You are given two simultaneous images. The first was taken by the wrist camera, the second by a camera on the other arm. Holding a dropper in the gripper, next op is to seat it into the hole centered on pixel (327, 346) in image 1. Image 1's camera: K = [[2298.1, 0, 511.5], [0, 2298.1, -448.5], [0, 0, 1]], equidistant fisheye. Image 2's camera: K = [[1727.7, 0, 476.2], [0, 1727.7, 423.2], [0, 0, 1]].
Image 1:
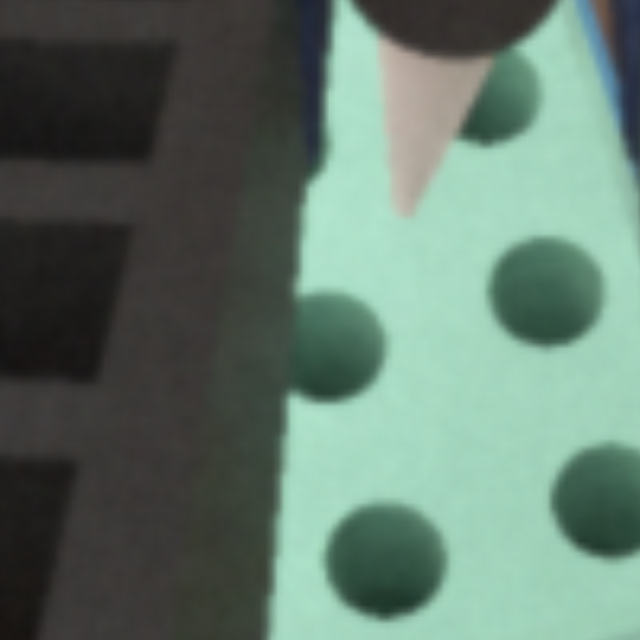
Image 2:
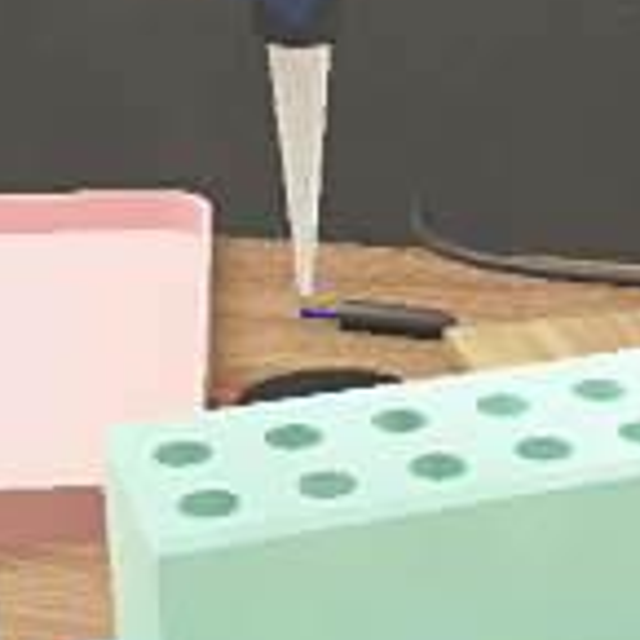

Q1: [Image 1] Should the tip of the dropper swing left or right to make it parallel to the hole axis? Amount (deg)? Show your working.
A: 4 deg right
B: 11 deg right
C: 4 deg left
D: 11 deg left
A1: Tip at (405, 205)
30 mm back along its center line: (437, 31)
If it were straight, that would be at (401, 32)
The difference has a component of 36.0 px right
At about 17.44 px/mm, that's 36.0 / 17.44 = 2.1 mm
Its tail end leans asin(2.1 / 30) = 4° that way, so its tip points left
Final answer: A
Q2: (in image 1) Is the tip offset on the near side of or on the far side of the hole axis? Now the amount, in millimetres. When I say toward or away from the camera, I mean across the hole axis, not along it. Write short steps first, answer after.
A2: Image 1: tip at (405, 205), hole at (327, 346)
Image 2: tip at (305, 293), hole at (293, 436)
Let g be the gap along the axis, d the offset away from image 1's camera, and s the offset to the right in image 1
s ≈ 6.5 mm
In image 1 it looks 9.0 mm out along the axis: 0.28 g + 0.96 d - 0.06 s = 9.0
In image 2 it looks 21.5 mm out along the axis: 0.9 g + 0.04 d - 0.43 s = 21.5
Solving: g = 26.9 mm, d = 1.9 mm
Final answer: far side, 1.9 mm
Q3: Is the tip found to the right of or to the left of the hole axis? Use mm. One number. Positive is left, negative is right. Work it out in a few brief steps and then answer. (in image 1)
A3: Tip at (405, 205), hole at (327, 346)
Gap along the axis ≈ 26.7 mm
Pushed straight in, it lands at (407, 315)
Its miss has a component of 82.5 px right
Scale that way ≈ 12.62 px/mm
Offset = 82.5 / 12.62 = 6.5 mm
Final answer: -6.5
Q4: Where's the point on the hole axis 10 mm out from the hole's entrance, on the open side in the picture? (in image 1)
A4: (322, 310)
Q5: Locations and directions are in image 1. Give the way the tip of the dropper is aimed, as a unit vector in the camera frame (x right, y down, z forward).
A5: [-0.10, 0.59, 0.80]
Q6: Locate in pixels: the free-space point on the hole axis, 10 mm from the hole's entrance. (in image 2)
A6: (291, 379)
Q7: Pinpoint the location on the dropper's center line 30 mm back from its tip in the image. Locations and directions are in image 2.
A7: (300, 101)
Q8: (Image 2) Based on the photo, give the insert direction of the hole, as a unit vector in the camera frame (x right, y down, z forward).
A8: [-0.01, 0.91, 0.42]
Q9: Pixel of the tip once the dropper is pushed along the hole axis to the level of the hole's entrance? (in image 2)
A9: (311, 453)
